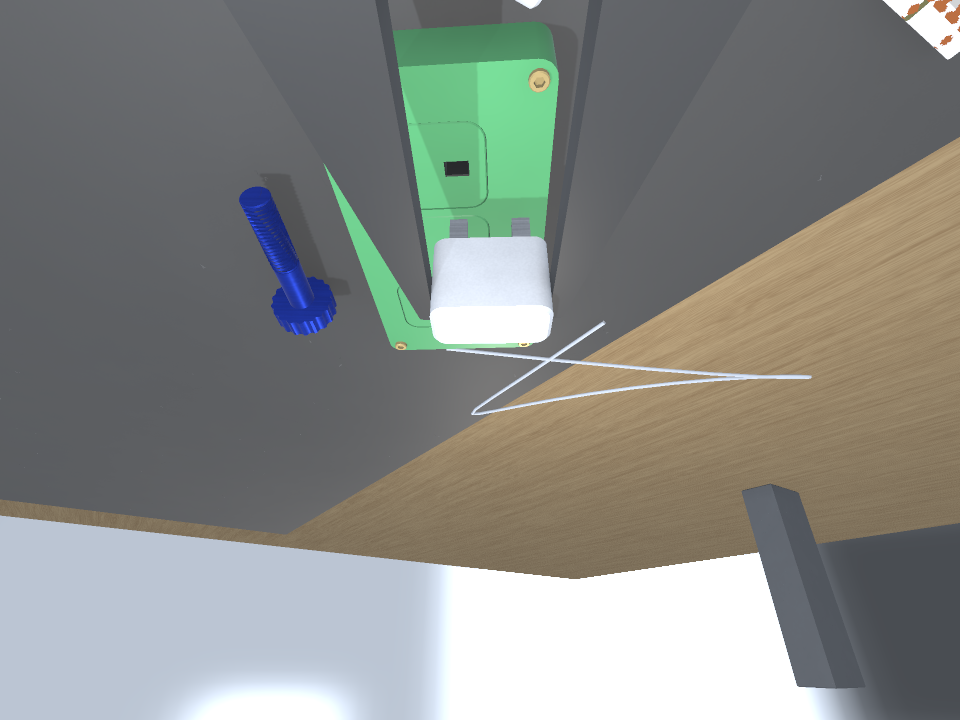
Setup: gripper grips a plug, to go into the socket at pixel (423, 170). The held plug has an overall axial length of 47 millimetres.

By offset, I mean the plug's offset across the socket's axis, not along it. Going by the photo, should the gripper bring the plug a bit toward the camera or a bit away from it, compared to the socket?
A bit toward the camera, 17.7 mm.
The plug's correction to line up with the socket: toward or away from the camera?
Toward
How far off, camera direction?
17.7 mm too far from the camera.
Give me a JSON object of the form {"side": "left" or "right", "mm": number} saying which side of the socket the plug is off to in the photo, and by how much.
{"side": "right", "mm": 23.3}
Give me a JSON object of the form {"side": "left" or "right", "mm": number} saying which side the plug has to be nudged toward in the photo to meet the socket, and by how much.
{"side": "left", "mm": 23.3}
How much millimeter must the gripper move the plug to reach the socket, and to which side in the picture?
23.3 mm to the left
